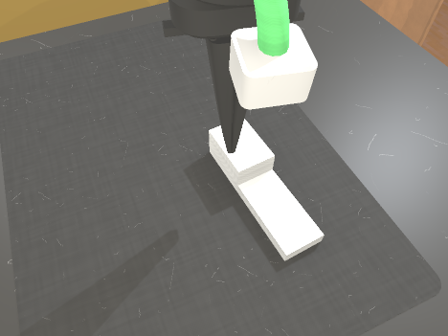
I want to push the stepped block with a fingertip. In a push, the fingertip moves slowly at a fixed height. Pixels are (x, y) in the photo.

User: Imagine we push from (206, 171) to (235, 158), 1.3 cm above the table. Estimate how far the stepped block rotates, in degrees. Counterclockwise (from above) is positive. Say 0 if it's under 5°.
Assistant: -15
